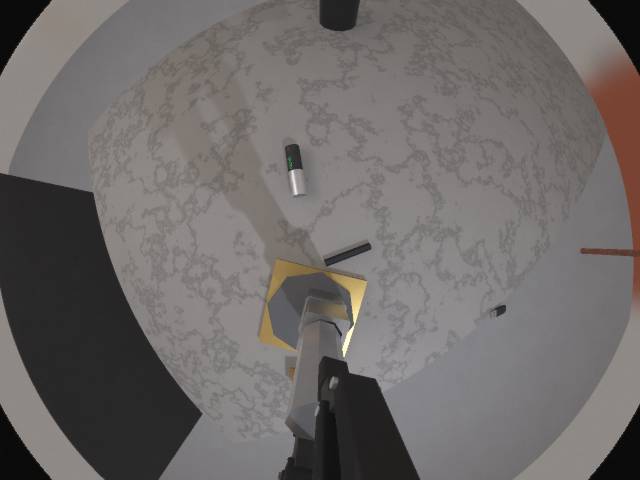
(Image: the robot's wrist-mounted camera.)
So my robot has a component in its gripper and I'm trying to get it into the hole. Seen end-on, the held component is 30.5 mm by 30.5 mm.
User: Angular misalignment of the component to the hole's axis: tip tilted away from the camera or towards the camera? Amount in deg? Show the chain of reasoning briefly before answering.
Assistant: Tip at (320, 337)
50 mm back along its center line: (320, 372)
If it were straight, that would be at (320, 369)
The difference has a component of 2.9 px away from the camera
At about 1.24 px/mm, that's 2.9 / 1.24 = 2.3 mm
Its back end leans asin(2.3 / 50) = 3° that way, so its tip points towards the camera
=> towards, 3°

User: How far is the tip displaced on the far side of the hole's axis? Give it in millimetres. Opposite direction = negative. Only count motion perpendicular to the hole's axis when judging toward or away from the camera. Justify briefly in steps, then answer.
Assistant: Tip at (320, 337), hole at (322, 336)
Gap along the axis ≈ 2.5 mm
Pushed straight in, it lands at (320, 336)
Its miss has a component of 0.3 px towards the camera
Scale that way ≈ 1.04 px/mm
Offset = 0.3 / 1.04 = 0.3 mm
=> -0.3
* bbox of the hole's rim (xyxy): [303, 319, 341, 352]
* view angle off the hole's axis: 25°
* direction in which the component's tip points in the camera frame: [0.01, -0.05, 1.00]
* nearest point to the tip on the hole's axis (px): (322, 338)
